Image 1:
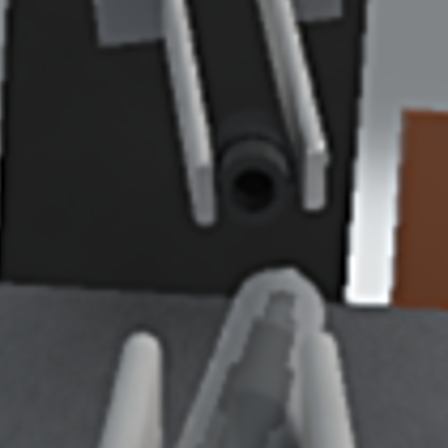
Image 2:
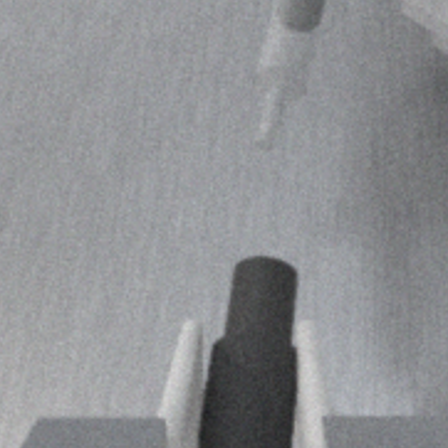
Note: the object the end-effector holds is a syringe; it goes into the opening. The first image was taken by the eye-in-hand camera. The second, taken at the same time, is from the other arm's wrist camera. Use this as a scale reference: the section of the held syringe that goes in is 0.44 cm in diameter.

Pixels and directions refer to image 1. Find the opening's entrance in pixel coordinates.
x=253, y=190
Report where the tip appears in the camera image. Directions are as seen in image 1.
x=287, y=282
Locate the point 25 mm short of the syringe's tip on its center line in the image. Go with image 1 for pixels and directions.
x=271, y=338
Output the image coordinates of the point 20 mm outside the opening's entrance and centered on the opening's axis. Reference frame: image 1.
x=253, y=221
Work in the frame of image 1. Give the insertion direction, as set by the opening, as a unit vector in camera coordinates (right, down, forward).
[0.01, -0.12, 0.99]
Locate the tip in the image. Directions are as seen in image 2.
x=264, y=145
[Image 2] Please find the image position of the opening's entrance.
x=265, y=274
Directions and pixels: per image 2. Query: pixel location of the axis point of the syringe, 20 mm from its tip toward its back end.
x=284, y=68
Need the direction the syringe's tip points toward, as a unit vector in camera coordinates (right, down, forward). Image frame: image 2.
[-0.20, 0.78, -0.60]
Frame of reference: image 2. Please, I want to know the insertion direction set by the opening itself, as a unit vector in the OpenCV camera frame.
[-0.11, 0.78, -0.62]
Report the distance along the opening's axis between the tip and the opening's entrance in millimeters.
31.0 mm
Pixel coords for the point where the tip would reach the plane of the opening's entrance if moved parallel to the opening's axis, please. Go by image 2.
x=244, y=291
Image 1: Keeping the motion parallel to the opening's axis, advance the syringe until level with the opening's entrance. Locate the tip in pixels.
x=282, y=226
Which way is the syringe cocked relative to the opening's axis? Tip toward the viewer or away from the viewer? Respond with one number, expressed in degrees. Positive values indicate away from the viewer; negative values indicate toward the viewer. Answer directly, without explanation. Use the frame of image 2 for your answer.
1.5
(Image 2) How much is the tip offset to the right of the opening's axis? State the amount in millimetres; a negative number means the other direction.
-3.0
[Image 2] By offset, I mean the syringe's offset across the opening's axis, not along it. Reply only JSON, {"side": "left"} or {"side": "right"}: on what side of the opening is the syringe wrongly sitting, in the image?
{"side": "left"}
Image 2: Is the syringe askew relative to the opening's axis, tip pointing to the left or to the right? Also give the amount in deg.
5.1 degrees left
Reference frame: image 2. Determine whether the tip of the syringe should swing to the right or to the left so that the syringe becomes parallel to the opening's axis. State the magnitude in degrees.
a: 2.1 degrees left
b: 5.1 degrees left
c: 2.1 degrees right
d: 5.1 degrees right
d
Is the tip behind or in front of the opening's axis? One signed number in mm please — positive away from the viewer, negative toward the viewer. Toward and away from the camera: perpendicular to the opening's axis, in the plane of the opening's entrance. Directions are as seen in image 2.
5.8
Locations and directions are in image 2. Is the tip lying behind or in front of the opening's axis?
Behind
